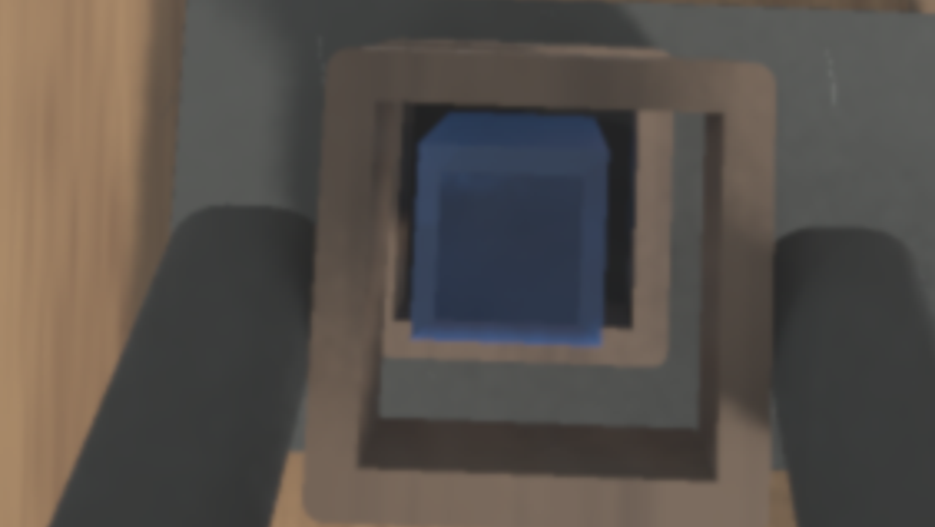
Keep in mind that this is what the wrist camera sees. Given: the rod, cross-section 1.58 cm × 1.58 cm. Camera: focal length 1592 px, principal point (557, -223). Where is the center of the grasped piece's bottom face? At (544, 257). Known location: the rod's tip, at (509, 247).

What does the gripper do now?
It's lined up and straight, so guide it straight on.

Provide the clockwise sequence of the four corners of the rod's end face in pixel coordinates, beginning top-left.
(440, 171), (583, 176), (578, 325), (433, 319)

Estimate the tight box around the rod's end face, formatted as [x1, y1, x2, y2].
[433, 171, 583, 325]

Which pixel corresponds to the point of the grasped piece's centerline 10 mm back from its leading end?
(543, 277)

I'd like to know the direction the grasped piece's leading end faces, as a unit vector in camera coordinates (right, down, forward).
[0.00, 0.16, 0.99]

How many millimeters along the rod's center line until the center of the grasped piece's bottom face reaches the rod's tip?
Hard to tell when looking along the axis: roughly 1 to 16 mm. A look from the side would help.

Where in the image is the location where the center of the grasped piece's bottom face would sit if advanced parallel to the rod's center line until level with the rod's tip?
(544, 244)

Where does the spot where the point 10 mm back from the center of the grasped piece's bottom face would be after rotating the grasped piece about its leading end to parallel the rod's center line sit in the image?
(544, 279)
